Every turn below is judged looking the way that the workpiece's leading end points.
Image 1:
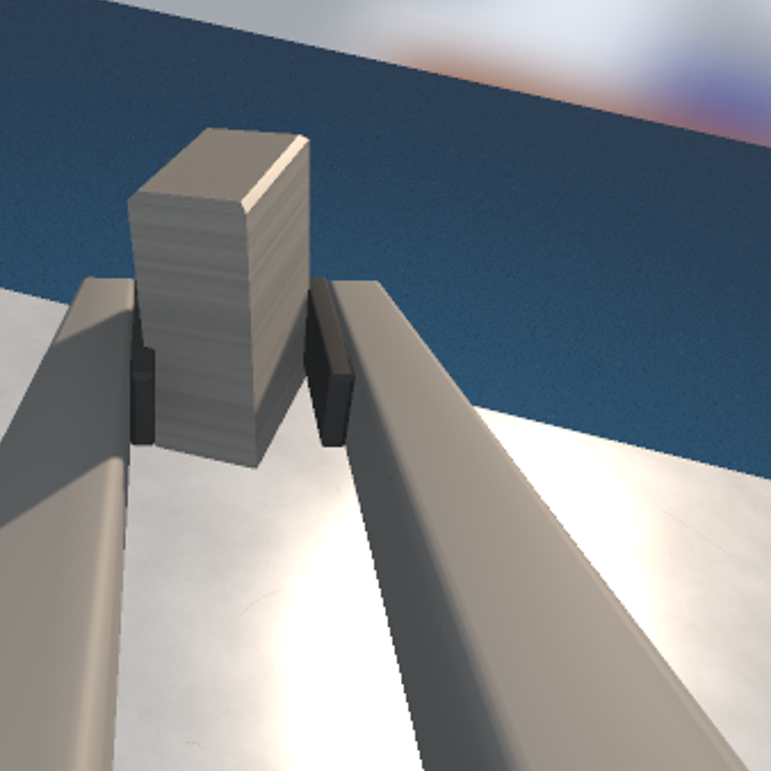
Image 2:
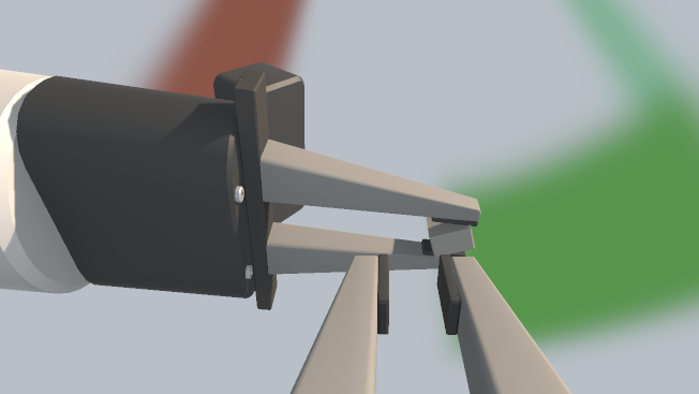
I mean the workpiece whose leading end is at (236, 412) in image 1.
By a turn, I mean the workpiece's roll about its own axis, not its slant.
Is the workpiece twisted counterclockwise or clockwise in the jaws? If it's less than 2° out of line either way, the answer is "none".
Clockwise
